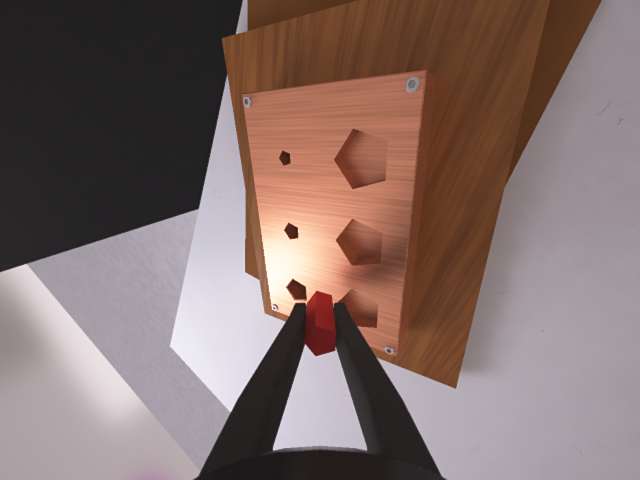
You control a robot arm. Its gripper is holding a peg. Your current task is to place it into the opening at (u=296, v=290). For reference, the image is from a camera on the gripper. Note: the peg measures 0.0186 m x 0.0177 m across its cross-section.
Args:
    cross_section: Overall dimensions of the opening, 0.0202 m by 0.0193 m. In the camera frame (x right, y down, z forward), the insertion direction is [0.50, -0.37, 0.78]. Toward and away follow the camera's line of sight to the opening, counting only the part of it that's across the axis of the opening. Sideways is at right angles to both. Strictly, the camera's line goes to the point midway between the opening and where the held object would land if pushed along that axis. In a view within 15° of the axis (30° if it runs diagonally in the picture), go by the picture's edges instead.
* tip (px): (320, 302)
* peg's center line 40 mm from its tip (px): (321, 334)
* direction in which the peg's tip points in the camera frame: [0.00, -0.22, 0.98]
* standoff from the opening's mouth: 16.9 mm
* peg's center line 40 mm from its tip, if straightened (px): (287, 339)
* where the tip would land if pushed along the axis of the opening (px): (331, 290)
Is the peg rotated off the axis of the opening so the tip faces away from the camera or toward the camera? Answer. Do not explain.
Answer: away
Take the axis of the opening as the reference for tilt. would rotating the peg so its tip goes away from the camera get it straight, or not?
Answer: no
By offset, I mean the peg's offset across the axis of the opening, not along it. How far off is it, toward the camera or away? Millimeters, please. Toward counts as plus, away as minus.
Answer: +29.1 mm
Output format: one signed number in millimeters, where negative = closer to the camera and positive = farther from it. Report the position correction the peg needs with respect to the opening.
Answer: 29.1
